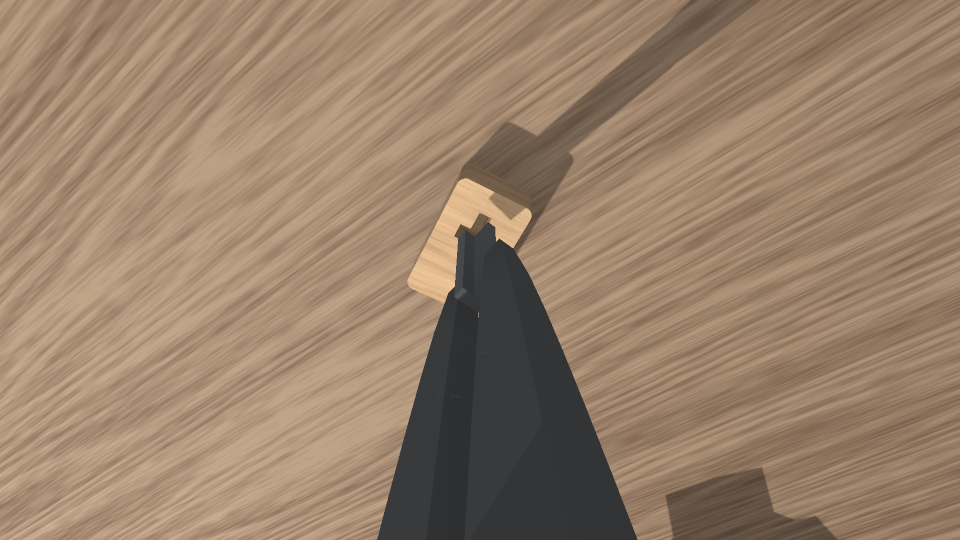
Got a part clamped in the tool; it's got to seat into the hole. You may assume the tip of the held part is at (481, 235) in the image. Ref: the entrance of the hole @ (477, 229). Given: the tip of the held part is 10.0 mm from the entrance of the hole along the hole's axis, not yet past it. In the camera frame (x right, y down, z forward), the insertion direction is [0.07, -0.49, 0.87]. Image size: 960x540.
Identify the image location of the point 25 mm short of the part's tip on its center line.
(481, 276)

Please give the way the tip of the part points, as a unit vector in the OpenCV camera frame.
[0.00, -0.52, 0.85]

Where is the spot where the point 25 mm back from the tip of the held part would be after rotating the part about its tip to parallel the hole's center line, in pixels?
(475, 273)

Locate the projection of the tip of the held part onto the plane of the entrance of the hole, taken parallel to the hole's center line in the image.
(483, 223)

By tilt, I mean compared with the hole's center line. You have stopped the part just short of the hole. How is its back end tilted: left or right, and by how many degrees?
Right, 4°

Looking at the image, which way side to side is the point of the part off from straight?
Left

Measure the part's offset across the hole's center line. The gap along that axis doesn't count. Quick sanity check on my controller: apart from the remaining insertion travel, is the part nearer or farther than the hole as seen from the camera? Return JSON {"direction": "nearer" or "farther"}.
{"direction": "nearer"}

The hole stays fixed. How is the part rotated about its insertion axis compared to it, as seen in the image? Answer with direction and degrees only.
clockwise 12 degrees

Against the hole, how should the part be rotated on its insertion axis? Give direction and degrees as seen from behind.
Anticlockwise 12°
